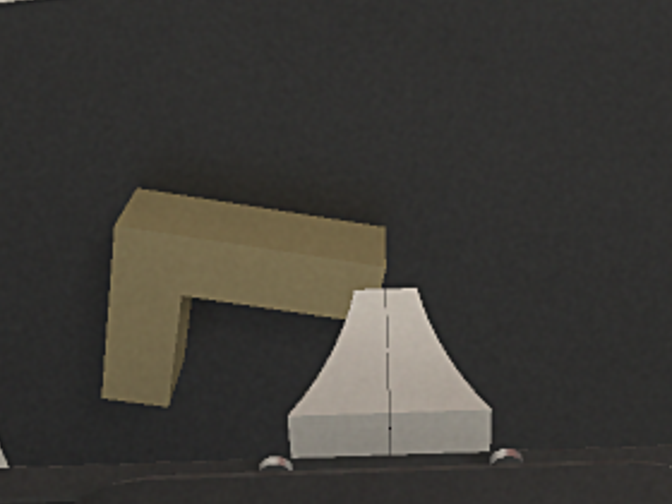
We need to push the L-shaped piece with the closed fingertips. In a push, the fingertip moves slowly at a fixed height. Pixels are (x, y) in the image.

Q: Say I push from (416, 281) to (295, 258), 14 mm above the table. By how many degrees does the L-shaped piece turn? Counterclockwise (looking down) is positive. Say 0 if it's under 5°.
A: 12
